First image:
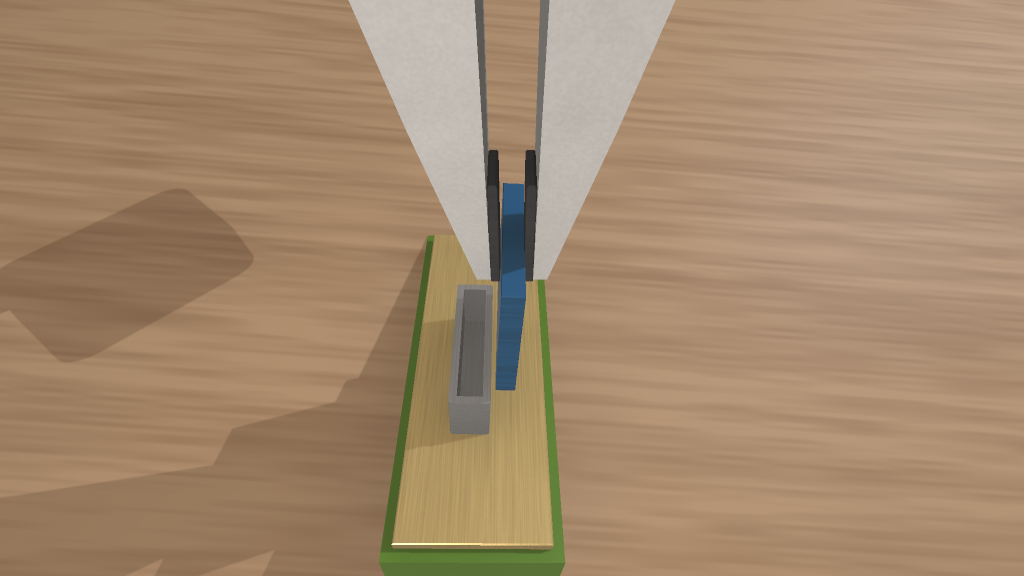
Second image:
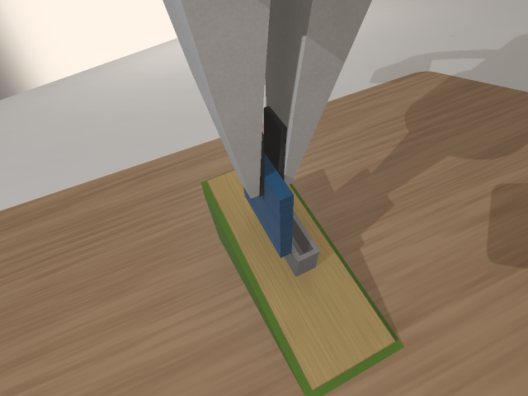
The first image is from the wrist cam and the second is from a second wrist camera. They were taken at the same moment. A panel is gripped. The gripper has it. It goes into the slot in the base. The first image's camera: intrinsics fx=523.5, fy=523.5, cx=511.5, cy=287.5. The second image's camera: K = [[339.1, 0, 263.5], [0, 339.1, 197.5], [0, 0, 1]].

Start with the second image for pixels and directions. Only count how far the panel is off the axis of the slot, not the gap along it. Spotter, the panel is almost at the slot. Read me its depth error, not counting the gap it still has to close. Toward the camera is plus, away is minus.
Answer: +4.2 mm

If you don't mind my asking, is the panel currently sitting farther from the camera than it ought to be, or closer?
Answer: closer

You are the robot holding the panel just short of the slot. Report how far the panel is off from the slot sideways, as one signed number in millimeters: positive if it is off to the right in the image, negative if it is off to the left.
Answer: -8.2 mm

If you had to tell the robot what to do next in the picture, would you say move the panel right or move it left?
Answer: I'd say move it right.

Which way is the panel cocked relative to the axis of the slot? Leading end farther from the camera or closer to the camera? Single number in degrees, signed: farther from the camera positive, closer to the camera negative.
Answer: -3

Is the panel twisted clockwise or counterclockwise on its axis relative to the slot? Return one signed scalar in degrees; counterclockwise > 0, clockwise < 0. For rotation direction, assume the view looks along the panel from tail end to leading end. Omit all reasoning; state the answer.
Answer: -1

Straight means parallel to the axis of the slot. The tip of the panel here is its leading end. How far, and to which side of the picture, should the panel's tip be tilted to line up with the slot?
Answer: 2° to the left

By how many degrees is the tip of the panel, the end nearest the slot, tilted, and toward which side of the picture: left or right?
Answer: 2° to the right
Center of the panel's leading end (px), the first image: (505, 333)
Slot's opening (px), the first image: (472, 338)
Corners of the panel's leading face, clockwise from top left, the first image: (497, 283), (514, 284), (515, 391), (495, 390)
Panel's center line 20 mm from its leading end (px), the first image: (509, 287)
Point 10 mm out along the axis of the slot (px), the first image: (472, 315)
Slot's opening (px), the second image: (285, 218)
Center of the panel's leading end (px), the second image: (266, 222)
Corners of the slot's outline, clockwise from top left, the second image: (260, 191), (272, 185), (313, 249), (299, 255)
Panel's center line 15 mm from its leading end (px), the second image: (265, 201)
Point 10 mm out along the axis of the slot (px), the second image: (286, 206)
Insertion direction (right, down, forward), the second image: [0.02, 0.57, 0.82]
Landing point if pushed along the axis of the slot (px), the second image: (266, 226)
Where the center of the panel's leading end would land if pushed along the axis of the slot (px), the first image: (505, 339)

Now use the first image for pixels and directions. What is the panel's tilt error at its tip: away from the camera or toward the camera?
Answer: The tip is off by 3° away from the camera.

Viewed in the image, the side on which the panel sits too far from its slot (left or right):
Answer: Right
